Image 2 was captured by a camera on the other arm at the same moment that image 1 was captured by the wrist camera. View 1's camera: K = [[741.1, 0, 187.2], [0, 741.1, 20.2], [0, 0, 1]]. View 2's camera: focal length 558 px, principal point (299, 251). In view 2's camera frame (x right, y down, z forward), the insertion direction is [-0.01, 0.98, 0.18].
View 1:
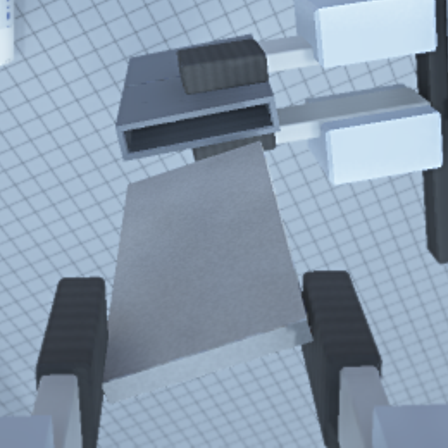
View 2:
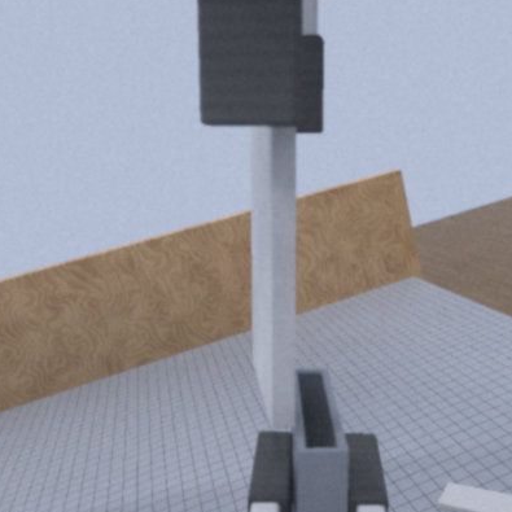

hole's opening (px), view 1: (198, 129)
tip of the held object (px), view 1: (196, 170)
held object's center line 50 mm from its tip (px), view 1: (203, 297)
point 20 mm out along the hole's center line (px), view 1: (200, 165)
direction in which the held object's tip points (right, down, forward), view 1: [-0.01, -0.25, 0.97]
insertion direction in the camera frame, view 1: [-0.01, -0.25, 0.97]
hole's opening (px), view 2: (315, 403)
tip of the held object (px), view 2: (270, 390)
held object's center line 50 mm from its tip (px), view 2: (270, 157)
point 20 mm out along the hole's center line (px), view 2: (316, 314)
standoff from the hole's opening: 2.0 mm
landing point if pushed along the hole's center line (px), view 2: (270, 399)
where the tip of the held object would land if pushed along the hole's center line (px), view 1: (196, 166)
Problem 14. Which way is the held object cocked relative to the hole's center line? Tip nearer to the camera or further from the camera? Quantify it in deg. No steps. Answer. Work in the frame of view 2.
0 deg
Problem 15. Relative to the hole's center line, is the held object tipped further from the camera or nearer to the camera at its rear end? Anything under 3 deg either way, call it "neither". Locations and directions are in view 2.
neither
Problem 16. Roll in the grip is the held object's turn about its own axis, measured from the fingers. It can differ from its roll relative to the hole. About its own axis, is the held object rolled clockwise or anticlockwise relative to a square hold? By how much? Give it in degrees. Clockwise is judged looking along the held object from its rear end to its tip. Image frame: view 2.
anticlockwise, 18 deg
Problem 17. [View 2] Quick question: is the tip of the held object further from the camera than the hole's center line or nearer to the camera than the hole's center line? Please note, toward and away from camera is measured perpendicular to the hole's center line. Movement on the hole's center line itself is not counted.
further
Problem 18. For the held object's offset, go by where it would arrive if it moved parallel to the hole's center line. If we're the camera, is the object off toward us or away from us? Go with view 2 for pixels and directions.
away from us
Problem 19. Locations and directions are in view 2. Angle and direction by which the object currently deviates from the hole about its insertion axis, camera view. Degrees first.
8° counterclockwise
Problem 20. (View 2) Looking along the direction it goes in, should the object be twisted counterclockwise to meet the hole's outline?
No.
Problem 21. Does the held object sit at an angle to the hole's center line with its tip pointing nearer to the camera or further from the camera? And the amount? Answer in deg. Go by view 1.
0 deg
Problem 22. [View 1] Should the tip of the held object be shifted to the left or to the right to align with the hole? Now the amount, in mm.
right, 1.0 mm
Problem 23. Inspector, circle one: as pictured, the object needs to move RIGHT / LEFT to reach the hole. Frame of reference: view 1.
Right
